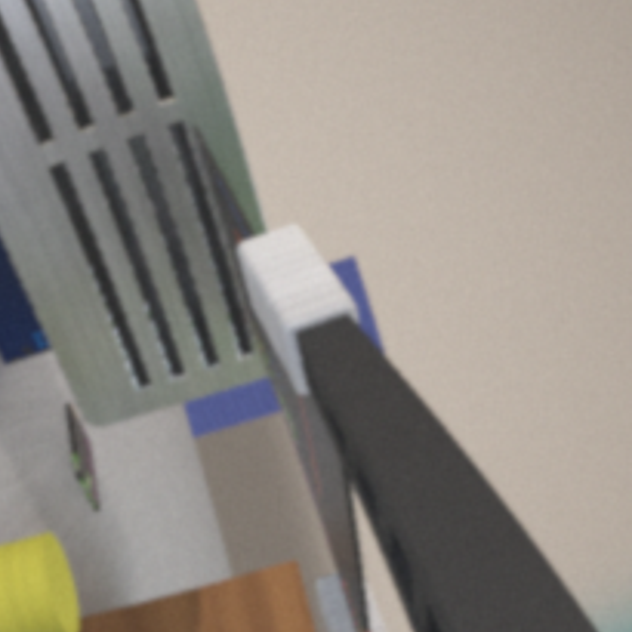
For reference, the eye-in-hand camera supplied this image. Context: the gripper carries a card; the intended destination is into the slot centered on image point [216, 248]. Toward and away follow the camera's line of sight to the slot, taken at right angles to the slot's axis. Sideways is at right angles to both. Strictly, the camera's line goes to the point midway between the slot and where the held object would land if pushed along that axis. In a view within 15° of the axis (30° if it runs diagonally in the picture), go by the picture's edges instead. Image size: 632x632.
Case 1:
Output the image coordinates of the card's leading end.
(231, 246)

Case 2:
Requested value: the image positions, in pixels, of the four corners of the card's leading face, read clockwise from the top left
(193, 133), (198, 132), (261, 346), (257, 347)

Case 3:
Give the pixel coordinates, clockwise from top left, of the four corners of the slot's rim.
(167, 126), (183, 121), (254, 353), (240, 358)

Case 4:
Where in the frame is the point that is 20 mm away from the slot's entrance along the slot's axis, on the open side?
(237, 298)

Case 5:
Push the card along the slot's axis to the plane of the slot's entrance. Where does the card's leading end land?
(230, 243)
